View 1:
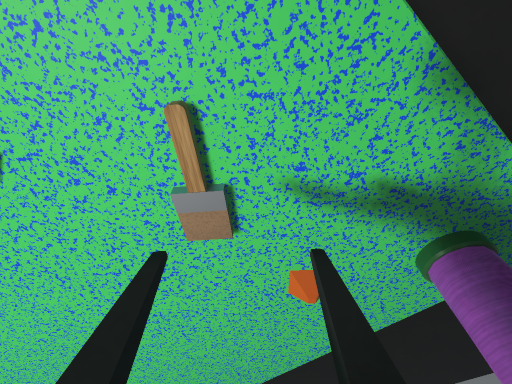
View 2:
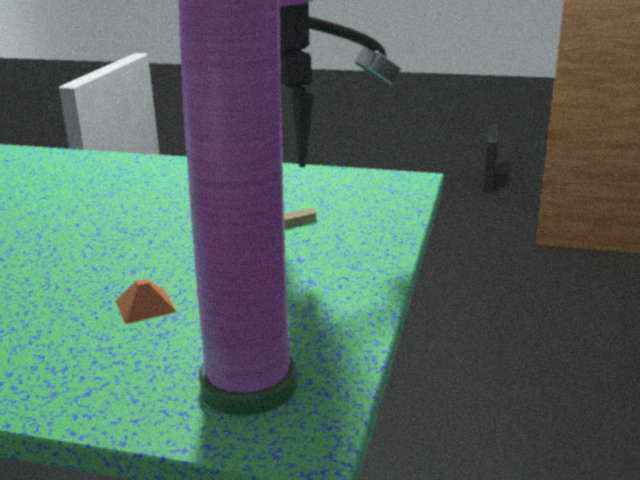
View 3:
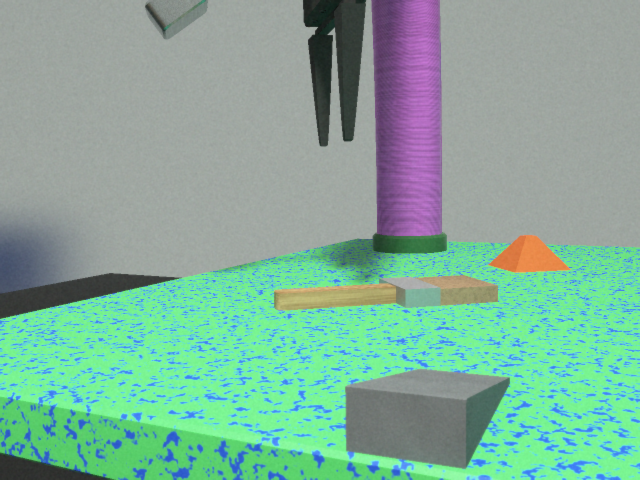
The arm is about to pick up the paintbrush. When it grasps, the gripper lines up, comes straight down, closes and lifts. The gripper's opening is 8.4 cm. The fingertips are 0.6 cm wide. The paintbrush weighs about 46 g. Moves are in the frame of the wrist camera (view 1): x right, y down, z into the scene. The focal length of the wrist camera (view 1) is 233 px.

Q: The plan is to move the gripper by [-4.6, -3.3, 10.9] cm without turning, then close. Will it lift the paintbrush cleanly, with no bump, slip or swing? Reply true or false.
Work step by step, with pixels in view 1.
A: Open fingertips: [162, 195] and [242, 194]
Their height above the table: 0.8 cm
Way in: clear.
The fingers overlap it by 0.5 cm from their tips.
Width at the pads: 5.5 cm
Once gripped, the pads press on it head-on.
Weight: about 46 g
Center of mass: [199, 195], 0.2 cm horizontally from the middle of where it's gripped
The pads can hold that.
Answer: true

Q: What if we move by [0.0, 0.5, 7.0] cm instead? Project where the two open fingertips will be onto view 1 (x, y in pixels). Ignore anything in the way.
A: [197, 238] and [291, 236]

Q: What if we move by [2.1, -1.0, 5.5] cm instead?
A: [218, 224] and [320, 222]

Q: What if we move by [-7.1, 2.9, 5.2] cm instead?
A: [104, 272] and [208, 271]

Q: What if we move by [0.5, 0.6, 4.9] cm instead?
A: [196, 244] and [302, 243]

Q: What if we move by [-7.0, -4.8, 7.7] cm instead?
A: [122, 178] and [214, 177]

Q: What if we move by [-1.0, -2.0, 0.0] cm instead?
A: [149, 219] and [293, 217]

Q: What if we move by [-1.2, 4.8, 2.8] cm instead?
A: [164, 311] and [283, 309]

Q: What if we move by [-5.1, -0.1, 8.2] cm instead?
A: [145, 229] and [235, 228]
